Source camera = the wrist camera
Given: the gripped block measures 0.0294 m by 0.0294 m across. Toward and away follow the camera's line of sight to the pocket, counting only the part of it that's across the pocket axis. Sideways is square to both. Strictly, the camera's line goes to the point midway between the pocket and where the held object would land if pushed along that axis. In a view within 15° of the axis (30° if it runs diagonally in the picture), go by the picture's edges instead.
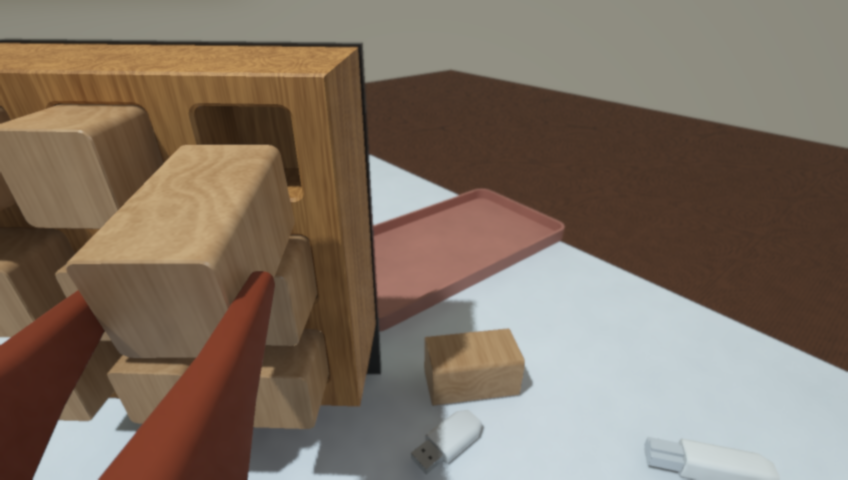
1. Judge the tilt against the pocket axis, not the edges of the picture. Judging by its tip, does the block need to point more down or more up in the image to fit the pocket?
down
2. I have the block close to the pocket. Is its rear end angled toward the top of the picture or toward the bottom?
Bottom
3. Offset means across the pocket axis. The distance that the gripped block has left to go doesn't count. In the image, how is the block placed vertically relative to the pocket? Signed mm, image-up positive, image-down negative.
-5.2 mm
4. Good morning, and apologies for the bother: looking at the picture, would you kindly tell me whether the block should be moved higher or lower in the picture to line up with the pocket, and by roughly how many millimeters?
Higher, by 5.2 mm
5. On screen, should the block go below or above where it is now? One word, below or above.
above
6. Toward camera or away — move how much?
4.5 mm toward the camera.
